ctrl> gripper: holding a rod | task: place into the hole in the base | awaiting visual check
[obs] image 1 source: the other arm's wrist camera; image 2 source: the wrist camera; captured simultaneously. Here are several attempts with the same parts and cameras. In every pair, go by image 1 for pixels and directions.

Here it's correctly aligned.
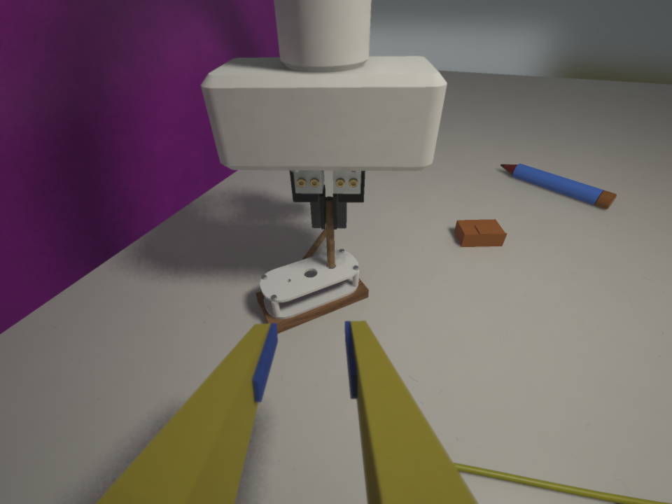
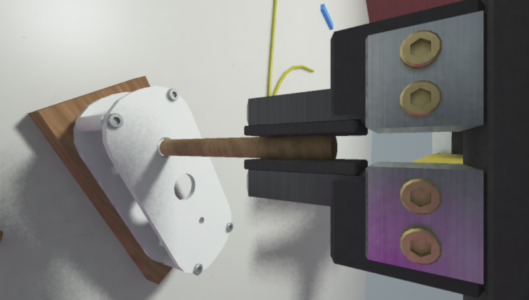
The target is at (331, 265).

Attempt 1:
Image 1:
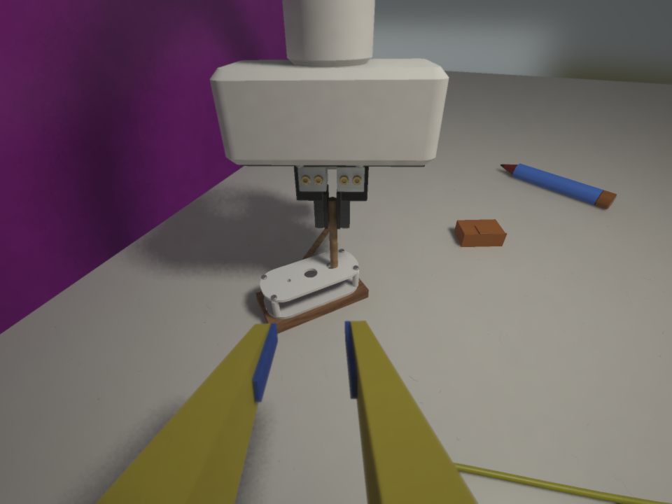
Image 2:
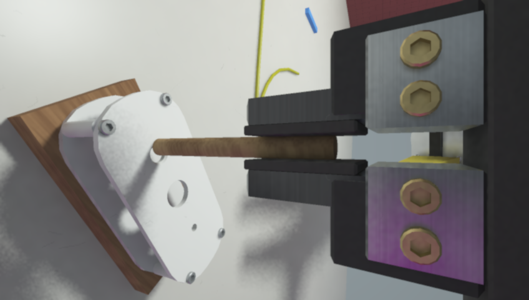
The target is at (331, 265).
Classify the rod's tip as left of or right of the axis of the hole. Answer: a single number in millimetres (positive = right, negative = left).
2.4
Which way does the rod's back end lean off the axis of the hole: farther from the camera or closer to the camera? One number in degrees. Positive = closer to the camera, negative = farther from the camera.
0
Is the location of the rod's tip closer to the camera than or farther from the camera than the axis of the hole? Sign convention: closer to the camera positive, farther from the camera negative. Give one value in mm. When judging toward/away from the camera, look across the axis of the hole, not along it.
0.2
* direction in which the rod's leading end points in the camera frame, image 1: [0.02, 0.77, 0.63]

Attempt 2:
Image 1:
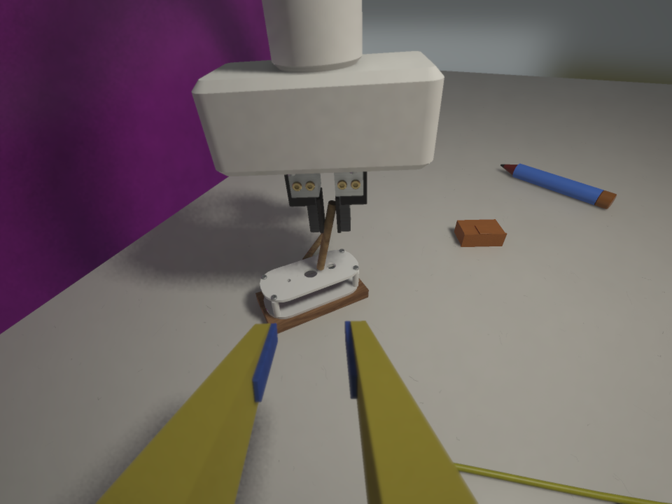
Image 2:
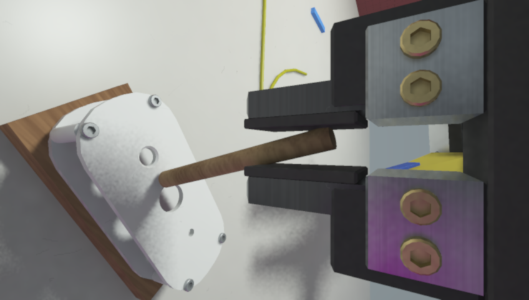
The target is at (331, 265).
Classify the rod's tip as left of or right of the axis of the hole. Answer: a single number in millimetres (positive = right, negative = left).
-8.5
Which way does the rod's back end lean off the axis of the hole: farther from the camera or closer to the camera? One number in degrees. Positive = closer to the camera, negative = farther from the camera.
2
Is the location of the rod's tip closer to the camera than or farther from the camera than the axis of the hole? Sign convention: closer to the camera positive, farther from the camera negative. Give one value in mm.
4.0
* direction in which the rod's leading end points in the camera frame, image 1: [-0.17, 0.74, 0.65]

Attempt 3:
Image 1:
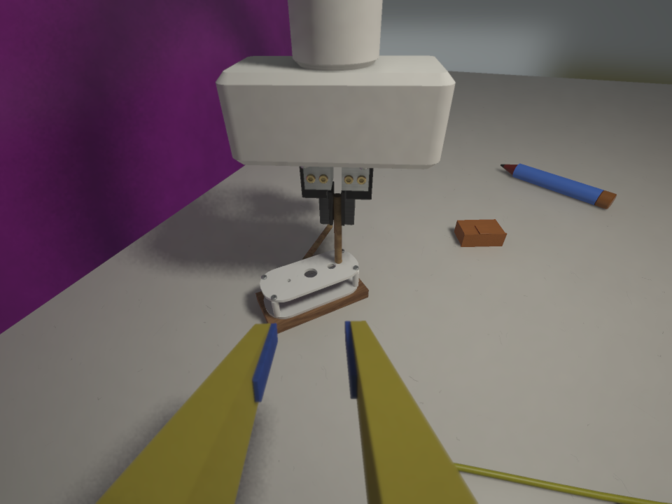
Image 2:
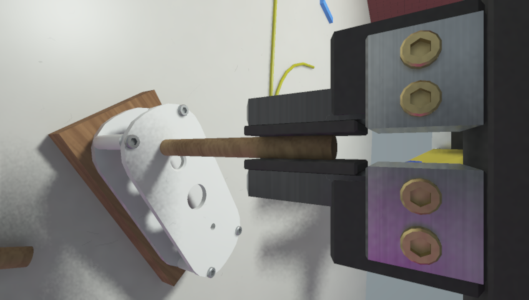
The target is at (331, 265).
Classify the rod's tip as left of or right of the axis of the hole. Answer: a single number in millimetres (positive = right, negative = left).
5.8
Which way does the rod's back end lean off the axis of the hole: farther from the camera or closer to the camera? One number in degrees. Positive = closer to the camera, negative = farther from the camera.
0
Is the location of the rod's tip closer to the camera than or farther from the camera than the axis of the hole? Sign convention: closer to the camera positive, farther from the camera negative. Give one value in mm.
-4.8
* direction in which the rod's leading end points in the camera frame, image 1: [0.01, 0.77, 0.63]
